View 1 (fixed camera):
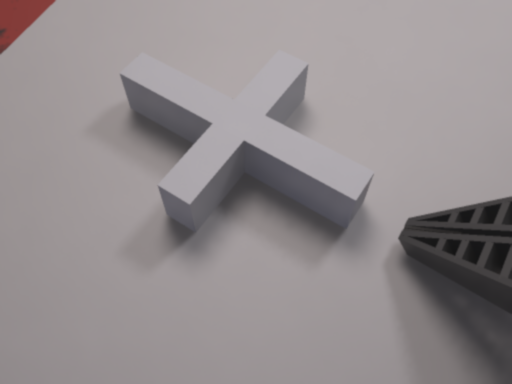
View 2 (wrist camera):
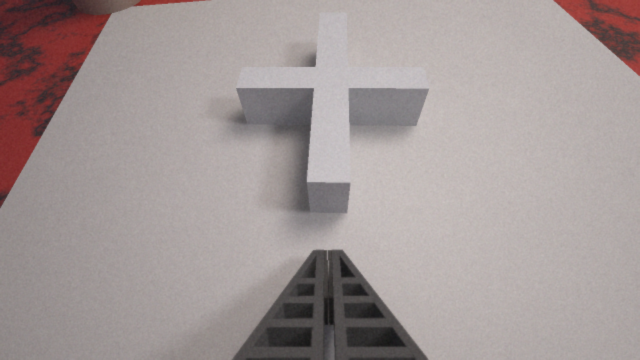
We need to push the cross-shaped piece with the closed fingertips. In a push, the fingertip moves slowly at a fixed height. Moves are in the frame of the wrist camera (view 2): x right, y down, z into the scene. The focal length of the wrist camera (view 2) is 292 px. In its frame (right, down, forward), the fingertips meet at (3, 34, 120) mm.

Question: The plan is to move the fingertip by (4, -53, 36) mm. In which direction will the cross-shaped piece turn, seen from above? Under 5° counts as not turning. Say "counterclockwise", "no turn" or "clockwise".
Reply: no turn

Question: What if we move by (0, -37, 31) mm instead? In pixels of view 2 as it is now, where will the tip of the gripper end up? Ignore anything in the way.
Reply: (326, 172)
